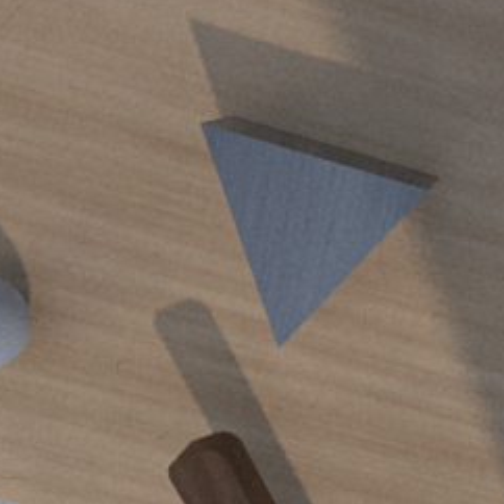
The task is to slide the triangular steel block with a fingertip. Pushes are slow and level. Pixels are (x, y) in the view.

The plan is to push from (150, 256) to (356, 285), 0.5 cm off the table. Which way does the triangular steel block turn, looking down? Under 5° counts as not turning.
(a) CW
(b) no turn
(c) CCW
c
